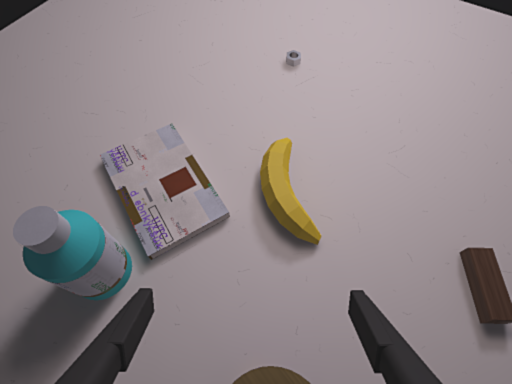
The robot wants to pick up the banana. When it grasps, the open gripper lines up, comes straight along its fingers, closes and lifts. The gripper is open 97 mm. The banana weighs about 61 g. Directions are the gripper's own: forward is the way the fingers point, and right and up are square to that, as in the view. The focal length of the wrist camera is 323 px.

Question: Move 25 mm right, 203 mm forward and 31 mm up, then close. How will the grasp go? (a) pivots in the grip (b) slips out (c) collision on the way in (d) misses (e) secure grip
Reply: e
